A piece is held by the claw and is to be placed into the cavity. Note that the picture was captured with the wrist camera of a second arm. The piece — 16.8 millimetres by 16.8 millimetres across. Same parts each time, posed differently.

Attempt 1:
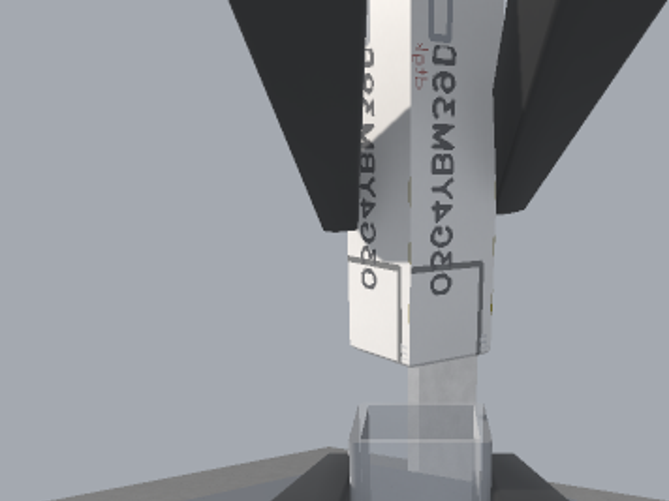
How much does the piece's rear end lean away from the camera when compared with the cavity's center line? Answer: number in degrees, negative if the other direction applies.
-1

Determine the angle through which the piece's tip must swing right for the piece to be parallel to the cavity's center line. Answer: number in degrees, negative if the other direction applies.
1

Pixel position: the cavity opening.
(420, 421)

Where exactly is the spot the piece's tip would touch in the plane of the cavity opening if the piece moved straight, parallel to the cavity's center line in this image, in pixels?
(419, 410)

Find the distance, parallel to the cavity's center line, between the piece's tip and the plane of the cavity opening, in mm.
10 mm

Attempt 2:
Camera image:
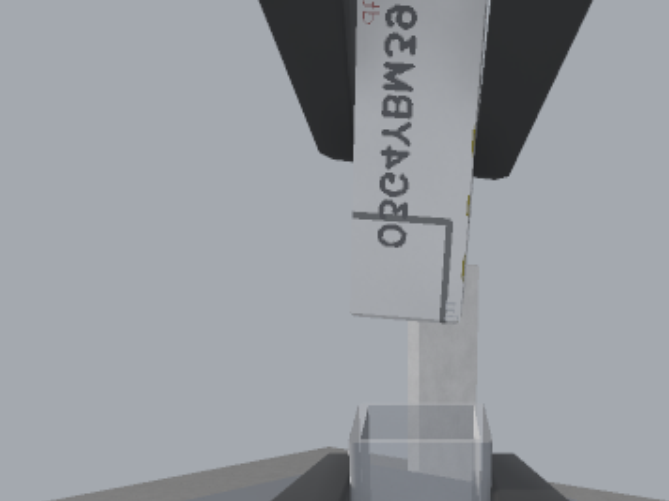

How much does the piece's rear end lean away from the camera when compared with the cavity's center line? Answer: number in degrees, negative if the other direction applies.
-4

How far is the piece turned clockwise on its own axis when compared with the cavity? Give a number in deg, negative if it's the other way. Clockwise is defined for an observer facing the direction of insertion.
4

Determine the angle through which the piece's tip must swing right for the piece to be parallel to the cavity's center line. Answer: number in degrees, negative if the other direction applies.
3

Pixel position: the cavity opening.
(420, 421)

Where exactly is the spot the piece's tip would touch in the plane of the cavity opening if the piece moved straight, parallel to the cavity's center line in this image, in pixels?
(410, 415)

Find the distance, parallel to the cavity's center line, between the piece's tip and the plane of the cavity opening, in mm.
18 mm

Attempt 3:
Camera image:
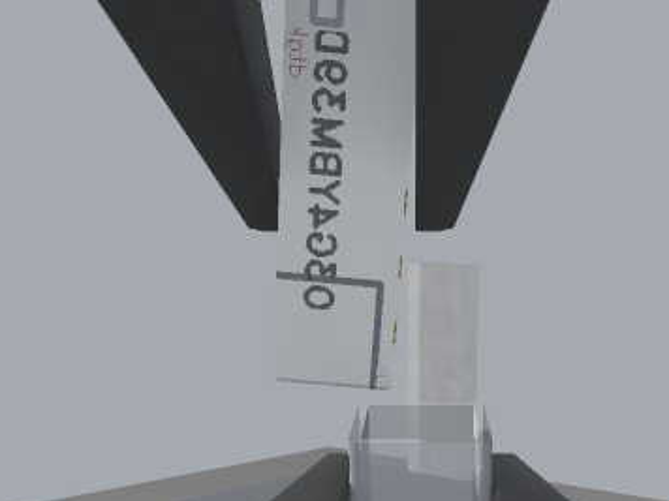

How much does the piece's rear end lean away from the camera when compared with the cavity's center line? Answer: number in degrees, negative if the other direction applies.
0

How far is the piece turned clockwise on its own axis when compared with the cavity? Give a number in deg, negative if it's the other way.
-1

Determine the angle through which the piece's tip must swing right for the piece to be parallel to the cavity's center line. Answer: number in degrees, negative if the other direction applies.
5

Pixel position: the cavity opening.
(420, 421)

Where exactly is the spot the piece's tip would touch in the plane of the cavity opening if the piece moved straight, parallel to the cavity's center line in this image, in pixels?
(339, 435)

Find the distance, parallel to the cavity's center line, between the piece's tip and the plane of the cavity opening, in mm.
10 mm
